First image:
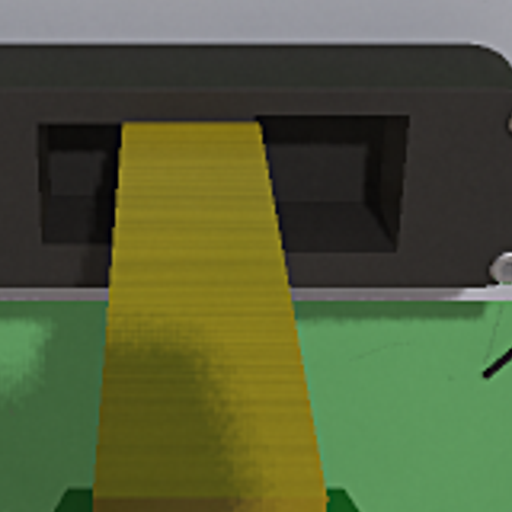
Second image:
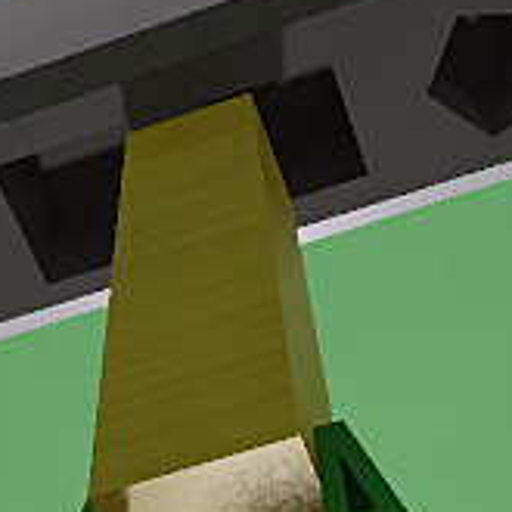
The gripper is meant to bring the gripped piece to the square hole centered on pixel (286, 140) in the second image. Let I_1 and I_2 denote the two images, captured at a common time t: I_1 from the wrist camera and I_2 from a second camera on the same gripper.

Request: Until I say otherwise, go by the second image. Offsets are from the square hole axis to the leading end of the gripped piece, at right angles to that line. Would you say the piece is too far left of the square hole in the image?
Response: Yes
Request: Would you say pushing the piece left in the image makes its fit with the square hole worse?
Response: Yes
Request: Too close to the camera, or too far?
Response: Too far.
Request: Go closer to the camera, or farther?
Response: Closer.
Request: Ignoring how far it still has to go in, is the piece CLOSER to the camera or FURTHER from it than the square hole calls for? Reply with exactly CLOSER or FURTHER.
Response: FURTHER
